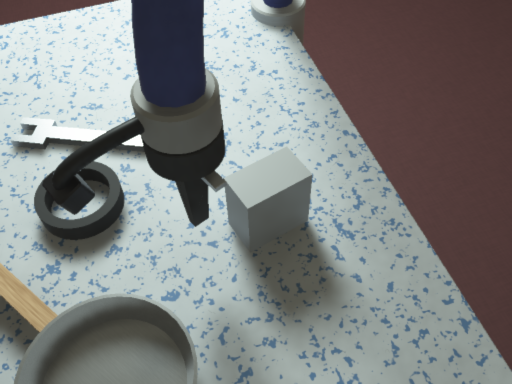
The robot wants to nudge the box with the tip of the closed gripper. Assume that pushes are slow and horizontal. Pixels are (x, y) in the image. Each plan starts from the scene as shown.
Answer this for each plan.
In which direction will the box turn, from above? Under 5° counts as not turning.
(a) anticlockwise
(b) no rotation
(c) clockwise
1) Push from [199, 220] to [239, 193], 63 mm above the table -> c
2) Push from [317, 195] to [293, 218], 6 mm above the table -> c
